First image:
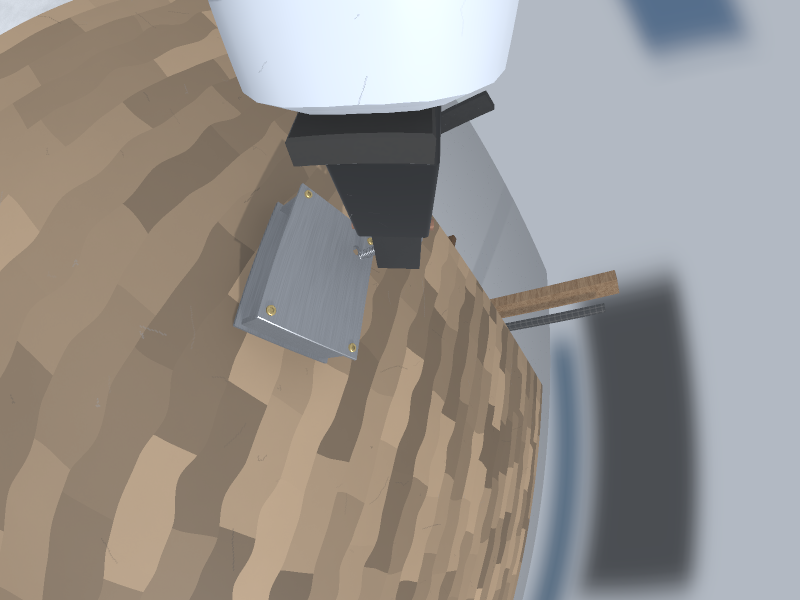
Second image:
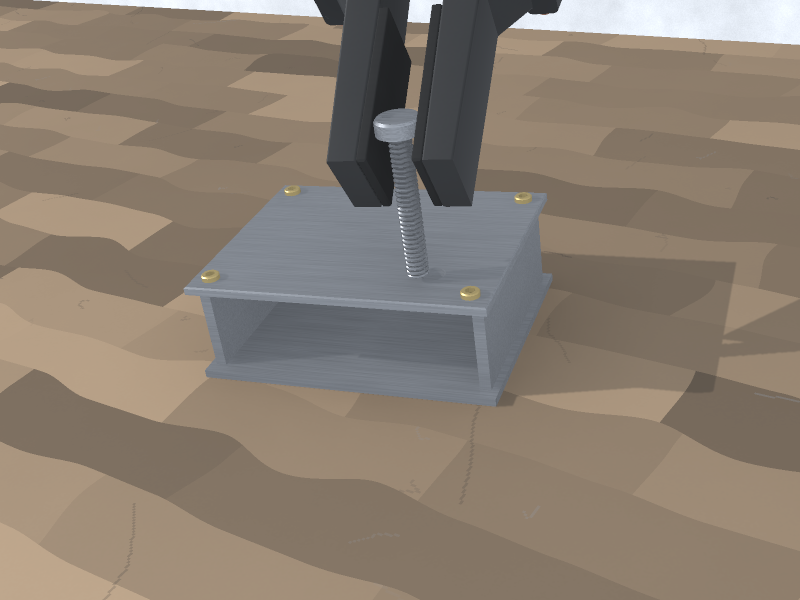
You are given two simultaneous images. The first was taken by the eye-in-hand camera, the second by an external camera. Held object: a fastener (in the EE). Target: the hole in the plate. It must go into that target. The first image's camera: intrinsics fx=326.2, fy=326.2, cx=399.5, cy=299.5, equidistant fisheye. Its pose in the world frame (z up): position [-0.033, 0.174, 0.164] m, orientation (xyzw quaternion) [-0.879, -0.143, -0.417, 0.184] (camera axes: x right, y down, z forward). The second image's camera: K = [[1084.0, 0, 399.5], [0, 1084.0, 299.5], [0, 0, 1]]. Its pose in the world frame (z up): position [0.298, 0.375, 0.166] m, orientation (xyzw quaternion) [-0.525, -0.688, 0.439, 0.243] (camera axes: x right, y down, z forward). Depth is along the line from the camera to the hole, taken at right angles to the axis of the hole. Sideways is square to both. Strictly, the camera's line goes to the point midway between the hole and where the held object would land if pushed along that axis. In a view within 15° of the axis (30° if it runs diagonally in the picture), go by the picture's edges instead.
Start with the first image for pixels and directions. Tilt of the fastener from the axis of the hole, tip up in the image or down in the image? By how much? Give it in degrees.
0°

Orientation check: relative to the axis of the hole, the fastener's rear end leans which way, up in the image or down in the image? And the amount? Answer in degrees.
0°

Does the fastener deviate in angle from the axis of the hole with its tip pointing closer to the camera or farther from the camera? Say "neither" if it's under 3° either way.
neither

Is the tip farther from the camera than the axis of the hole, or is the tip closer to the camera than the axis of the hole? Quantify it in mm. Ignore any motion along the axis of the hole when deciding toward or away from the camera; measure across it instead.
0 mm

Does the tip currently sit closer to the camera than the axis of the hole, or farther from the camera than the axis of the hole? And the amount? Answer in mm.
0 mm
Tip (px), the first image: (361, 255)
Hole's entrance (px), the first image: (356, 250)
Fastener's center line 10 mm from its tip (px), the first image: (373, 250)
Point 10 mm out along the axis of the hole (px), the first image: (368, 245)
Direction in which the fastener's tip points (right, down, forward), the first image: [-0.79, 0.20, 0.58]
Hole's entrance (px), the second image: (433, 273)
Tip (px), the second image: (418, 273)
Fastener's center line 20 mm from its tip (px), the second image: (408, 201)
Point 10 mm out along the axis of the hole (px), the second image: (428, 239)
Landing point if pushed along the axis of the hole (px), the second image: (419, 279)
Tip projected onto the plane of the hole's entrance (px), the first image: (359, 256)
